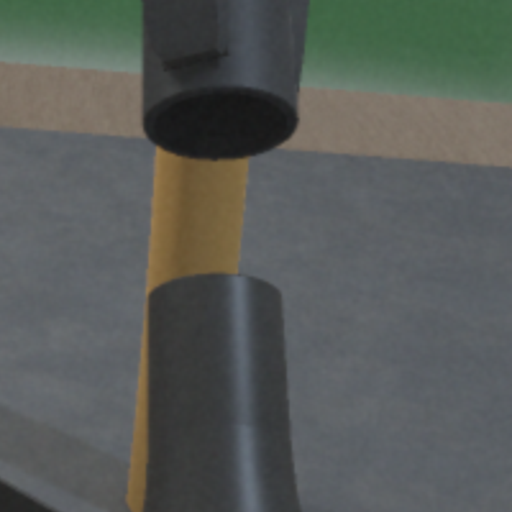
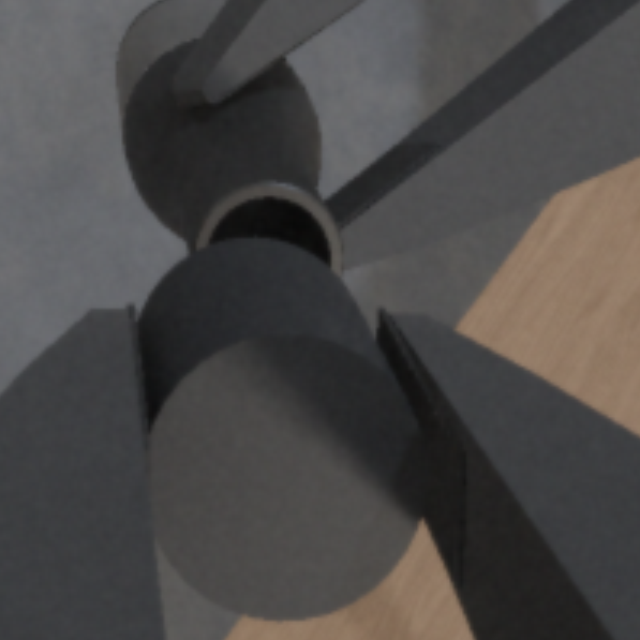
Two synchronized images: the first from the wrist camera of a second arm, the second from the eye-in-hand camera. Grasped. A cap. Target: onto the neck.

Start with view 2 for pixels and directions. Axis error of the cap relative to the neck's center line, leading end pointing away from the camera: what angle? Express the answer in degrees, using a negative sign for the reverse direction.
0
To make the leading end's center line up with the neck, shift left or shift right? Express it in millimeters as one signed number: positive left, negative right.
-5.0
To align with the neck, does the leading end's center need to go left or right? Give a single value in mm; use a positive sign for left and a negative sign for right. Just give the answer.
-5.0
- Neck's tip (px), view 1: (214, 296)
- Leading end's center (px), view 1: (220, 126)
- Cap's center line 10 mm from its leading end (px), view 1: (218, 68)
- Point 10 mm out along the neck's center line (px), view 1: (211, 226)
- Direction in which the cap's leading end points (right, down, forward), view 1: [0.00, 0.87, -0.49]
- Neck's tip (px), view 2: (268, 259)
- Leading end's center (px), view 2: (250, 354)
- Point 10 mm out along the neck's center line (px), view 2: (279, 289)
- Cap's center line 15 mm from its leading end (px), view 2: (269, 421)
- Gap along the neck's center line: 28.1 mm
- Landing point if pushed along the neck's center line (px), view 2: (222, 260)
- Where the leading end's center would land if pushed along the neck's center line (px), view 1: (227, 309)
